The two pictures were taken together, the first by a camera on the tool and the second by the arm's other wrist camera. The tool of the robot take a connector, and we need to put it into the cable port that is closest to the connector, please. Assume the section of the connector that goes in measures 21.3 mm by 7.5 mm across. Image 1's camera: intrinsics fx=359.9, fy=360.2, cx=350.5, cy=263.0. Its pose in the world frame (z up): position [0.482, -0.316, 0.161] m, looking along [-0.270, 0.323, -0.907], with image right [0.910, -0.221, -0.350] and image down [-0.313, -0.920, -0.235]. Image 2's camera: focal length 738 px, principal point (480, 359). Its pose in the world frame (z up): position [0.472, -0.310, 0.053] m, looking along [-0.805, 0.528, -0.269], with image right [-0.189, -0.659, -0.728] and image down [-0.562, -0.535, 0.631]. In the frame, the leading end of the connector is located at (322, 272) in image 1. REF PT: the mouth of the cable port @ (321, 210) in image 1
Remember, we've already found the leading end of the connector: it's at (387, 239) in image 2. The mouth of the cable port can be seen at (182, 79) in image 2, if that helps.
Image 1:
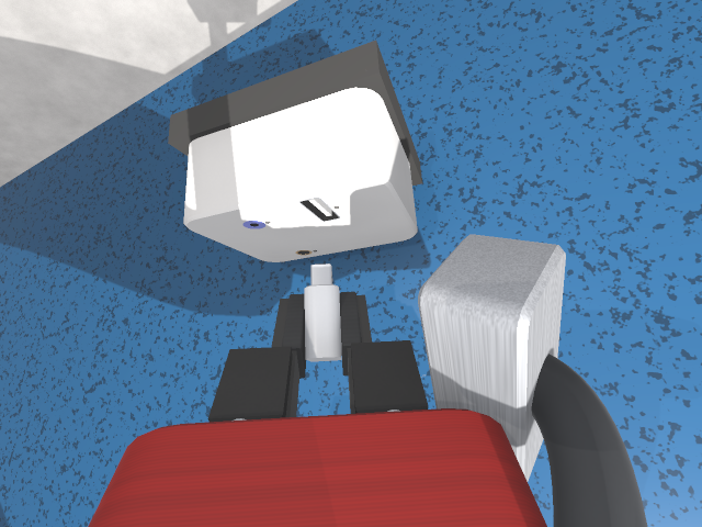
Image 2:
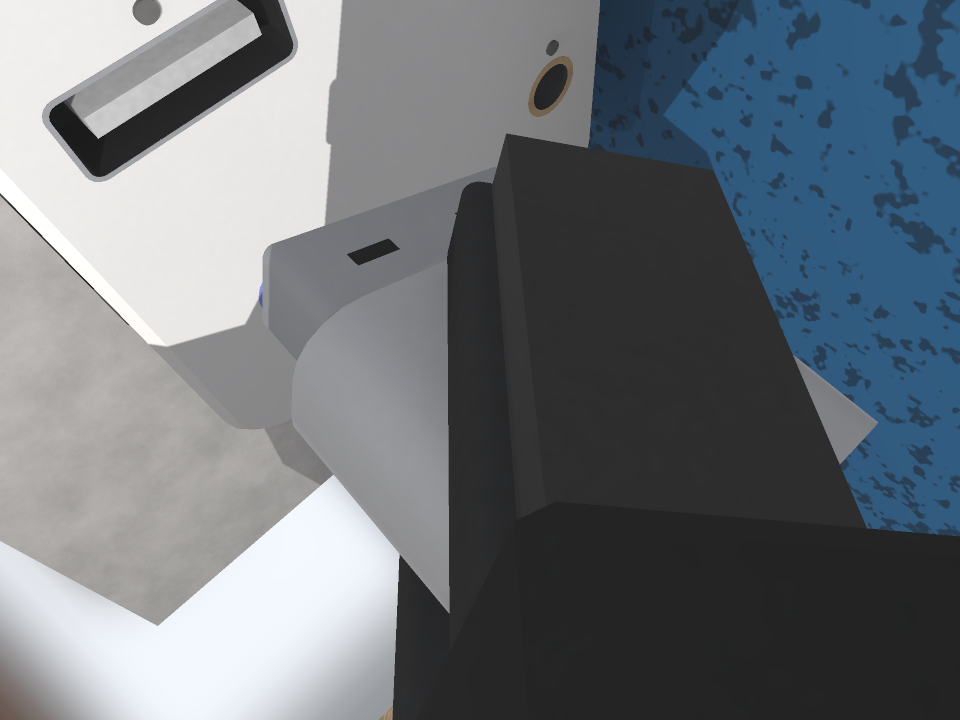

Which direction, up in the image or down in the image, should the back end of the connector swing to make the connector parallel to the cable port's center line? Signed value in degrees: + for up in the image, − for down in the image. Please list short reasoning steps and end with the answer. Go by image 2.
Leading end at (387, 239)
10 mm back along its center line: (474, 322)
If it were straight, that would be at (477, 320)
The difference has a component of 3.8 px down in the image
At about 14.37 px/mm, that's 3.8 / 14.37 = 0.3 mm
Its back end leans asin(0.3 / 10) = 2° that way, so its leading end points up in the image
Answer: 2
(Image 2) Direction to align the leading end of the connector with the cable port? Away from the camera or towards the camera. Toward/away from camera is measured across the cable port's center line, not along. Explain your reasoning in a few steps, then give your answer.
Image 2: leading end at (387, 239), cable port at (182, 79)
Image 1: leading end at (322, 272), cable port at (321, 210)
Let g be the gap along the axis, d the offset away from image 2's camera, and s the offset downward in image 2
s ≈ -1.3 mm
In image 2 it looks 17.0 mm out along the axis: 0.62 g + 0.78 d + 0.01 s = 17.0
In image 1 it looks 23.7 mm out along the axis: 0.91 g + 0.28 d - 0.3 s = 23.7
Solving: g = 25.0 mm, d = 1.9 mm
Answer: towards
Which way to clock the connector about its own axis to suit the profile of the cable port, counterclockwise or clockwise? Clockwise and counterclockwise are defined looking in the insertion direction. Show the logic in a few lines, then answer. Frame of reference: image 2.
Across its leading end, its midline runs from (260, 288) to (488, 201)
Matched to the cable port, that would run from (270, 325) to (492, 162)
So it's rolled about 22° clockwise
Answer: counterclockwise
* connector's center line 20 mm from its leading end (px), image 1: (323, 323)
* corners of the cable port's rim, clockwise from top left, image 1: (299, 201), (318, 197), (340, 217), (323, 221)
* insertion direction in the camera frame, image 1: [-0.06, -0.96, 0.27]
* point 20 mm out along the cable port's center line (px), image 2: (322, 206)
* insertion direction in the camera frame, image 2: [-0.68, -0.62, 0.38]
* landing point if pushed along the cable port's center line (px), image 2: (206, 80)
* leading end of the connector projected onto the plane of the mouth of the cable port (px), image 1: (320, 212)
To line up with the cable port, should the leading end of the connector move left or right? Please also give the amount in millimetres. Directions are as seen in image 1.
right, 0.5 mm
